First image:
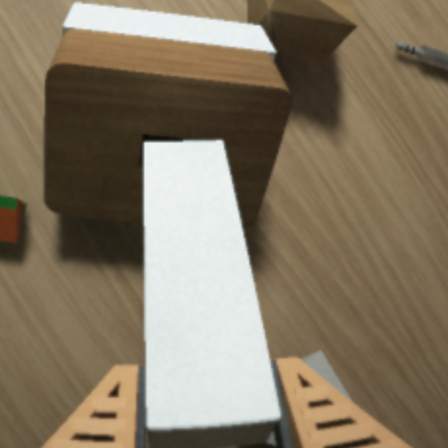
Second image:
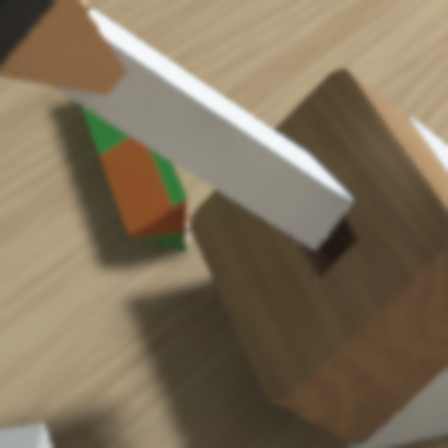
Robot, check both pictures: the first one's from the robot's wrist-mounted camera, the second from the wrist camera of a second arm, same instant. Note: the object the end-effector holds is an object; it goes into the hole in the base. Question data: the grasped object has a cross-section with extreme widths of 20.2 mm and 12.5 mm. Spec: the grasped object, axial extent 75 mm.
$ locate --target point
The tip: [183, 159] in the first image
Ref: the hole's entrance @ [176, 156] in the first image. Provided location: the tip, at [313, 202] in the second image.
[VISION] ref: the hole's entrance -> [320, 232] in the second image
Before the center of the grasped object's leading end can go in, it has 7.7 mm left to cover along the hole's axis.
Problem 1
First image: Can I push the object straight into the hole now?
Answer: Not yet. Swing the object's tail end 2° toward the viewer, pivoting on its tip. Twist it 8° clockwise, as seen from its tail end. Move the object 1.8 mm to the left and 4.3 mm away from the viewer. Then guide it straight in.
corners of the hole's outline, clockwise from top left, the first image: [142, 134], [215, 141], [207, 177], [137, 170]
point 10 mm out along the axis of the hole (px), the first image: [177, 178]
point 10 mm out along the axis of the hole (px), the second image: [289, 210]
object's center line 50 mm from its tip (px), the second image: [136, 88]
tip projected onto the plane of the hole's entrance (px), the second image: [336, 219]
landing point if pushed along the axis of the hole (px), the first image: [181, 143]
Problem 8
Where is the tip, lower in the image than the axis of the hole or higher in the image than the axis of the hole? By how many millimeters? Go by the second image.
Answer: higher, 4.2 mm
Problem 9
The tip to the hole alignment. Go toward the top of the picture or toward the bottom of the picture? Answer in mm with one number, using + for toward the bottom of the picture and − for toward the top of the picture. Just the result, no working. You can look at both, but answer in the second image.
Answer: 4.2
